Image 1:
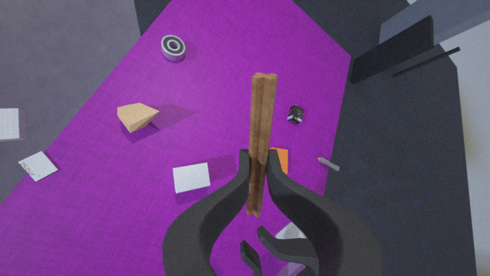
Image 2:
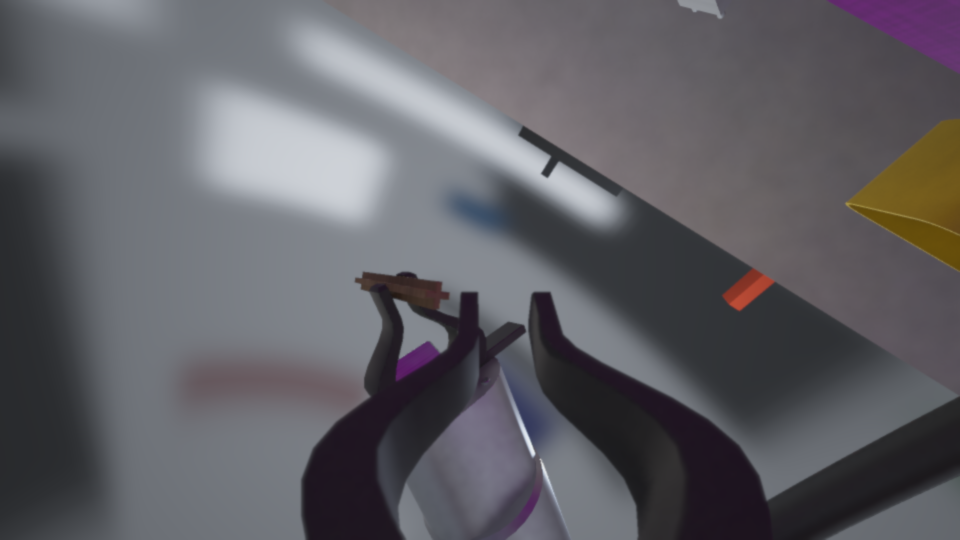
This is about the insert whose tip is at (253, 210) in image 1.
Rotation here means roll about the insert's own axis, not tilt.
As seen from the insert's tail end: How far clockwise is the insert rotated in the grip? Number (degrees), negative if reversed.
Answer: -31
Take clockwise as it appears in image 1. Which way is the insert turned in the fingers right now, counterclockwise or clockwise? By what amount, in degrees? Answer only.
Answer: Counterclockwise, 31°
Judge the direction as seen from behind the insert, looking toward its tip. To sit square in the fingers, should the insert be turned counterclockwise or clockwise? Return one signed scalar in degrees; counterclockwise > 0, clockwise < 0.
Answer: -31
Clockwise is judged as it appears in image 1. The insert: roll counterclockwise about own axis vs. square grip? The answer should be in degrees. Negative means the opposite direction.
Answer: 31
